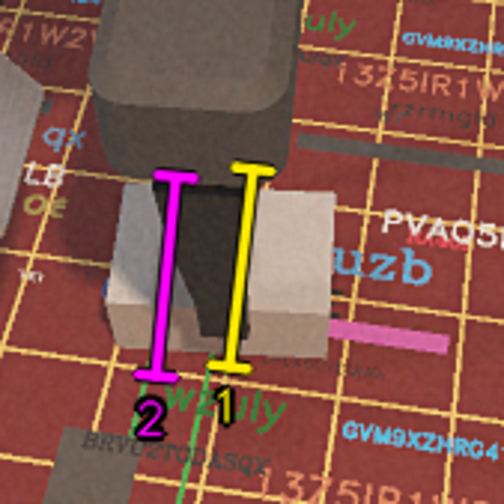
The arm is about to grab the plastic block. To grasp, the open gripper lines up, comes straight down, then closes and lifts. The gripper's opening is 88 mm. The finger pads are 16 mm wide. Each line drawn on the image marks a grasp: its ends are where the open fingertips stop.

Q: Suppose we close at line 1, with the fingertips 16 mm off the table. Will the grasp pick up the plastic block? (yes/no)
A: yes
